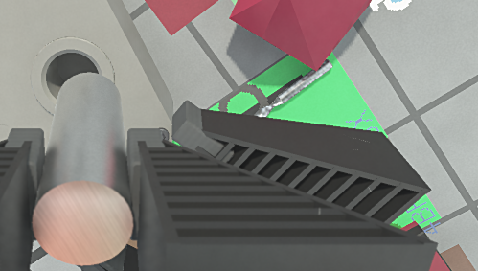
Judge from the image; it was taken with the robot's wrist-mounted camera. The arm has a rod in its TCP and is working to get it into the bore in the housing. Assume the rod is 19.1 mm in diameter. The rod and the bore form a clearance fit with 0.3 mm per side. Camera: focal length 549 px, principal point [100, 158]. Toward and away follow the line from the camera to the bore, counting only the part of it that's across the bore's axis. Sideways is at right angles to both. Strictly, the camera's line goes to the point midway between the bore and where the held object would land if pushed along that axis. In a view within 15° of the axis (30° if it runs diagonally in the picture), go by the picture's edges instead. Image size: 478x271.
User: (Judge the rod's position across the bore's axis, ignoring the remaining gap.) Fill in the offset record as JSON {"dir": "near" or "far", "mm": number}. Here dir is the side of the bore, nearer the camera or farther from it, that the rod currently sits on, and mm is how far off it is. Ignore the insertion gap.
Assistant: {"dir": "near", "mm": 7.7}
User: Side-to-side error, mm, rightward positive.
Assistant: 8.3 mm
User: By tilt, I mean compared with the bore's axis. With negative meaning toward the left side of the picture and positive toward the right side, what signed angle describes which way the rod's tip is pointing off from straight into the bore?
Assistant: -6.9°
